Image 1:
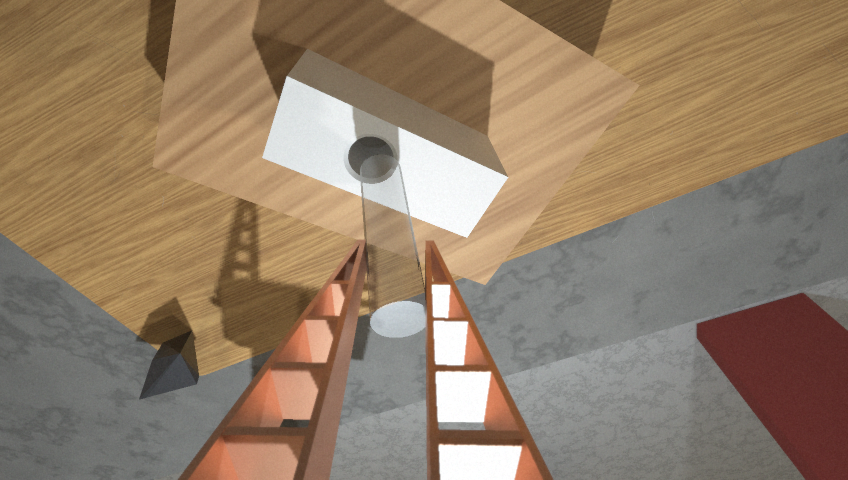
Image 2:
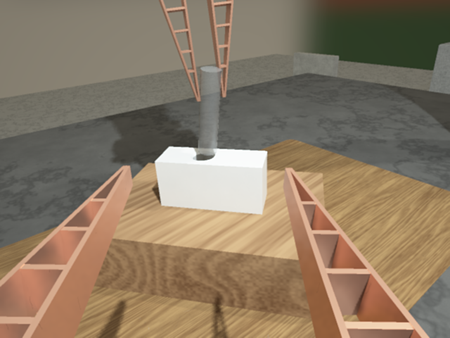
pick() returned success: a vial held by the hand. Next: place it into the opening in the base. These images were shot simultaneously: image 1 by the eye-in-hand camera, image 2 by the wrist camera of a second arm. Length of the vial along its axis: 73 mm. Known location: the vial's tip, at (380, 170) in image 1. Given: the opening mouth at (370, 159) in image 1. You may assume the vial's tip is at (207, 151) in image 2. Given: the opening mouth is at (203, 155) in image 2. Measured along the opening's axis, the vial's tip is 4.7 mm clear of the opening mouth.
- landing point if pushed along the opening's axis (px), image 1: (380, 165)
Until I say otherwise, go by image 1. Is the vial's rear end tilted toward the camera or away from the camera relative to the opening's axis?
away
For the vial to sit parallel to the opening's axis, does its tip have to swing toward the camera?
no
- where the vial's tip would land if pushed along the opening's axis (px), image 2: (207, 156)
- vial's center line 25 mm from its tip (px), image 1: (385, 209)
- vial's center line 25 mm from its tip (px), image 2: (208, 125)
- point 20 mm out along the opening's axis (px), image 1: (368, 183)
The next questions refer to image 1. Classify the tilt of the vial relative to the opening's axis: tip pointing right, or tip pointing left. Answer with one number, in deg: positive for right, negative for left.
-6
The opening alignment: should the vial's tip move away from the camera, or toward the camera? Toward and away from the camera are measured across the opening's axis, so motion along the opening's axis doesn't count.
toward
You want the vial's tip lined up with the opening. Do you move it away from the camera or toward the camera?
toward
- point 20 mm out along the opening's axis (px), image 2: (201, 134)
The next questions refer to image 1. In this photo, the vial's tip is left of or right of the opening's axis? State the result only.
right
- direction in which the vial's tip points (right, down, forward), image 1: [-0.14, -0.68, 0.72]
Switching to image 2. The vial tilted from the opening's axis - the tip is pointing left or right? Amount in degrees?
left, 6°
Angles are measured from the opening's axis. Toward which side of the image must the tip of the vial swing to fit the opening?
Right
